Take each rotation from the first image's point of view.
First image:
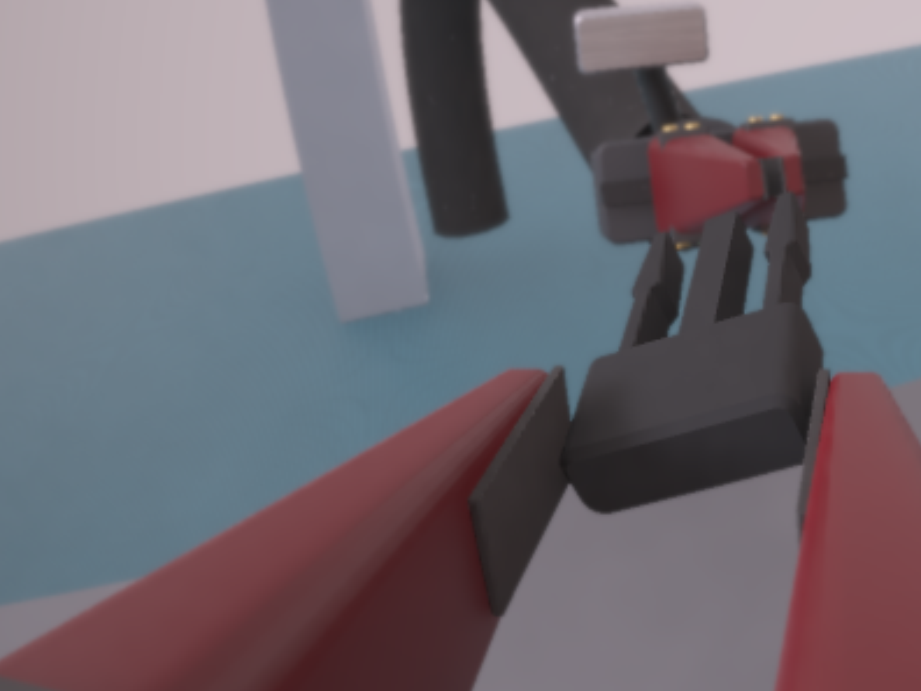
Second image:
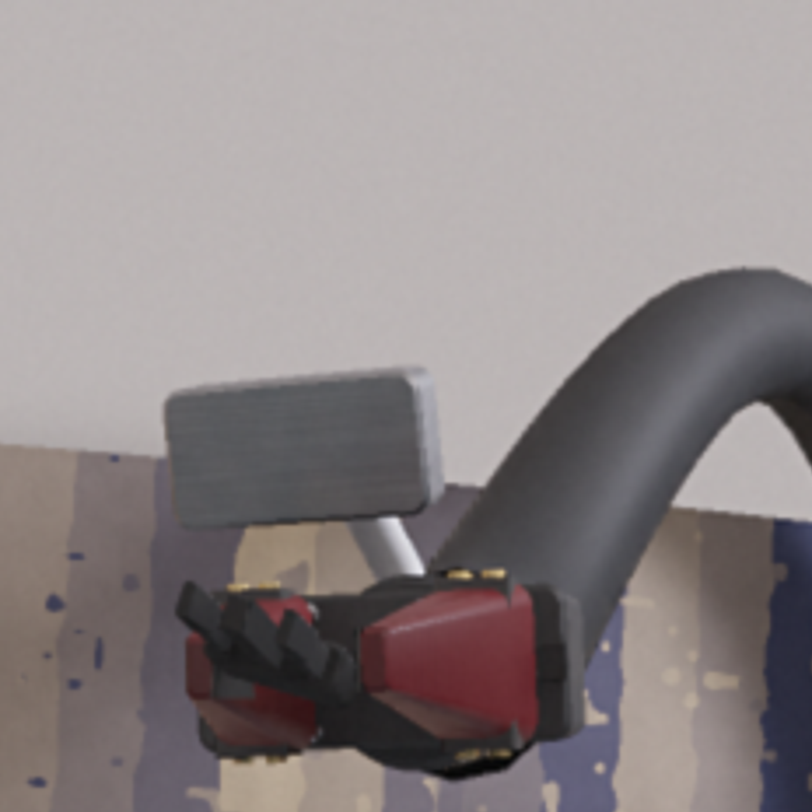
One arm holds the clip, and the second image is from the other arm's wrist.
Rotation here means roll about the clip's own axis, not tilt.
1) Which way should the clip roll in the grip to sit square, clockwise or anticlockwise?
clockwise

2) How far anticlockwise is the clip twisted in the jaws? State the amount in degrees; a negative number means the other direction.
+18
